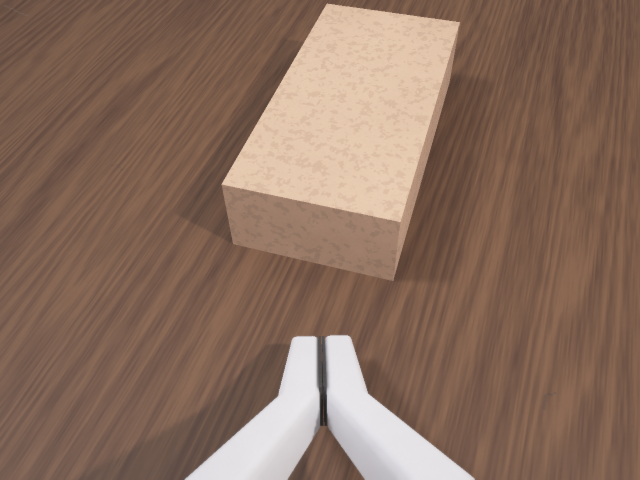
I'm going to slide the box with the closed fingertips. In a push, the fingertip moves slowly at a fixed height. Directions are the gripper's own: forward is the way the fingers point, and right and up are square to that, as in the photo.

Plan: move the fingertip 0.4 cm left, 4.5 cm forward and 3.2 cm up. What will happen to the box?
It slides, and turns clockwise by about 5° (seen from above).

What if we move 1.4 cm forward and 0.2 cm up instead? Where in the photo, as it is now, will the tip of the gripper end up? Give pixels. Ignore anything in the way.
(321, 324)

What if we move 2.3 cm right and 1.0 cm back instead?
(416, 367)
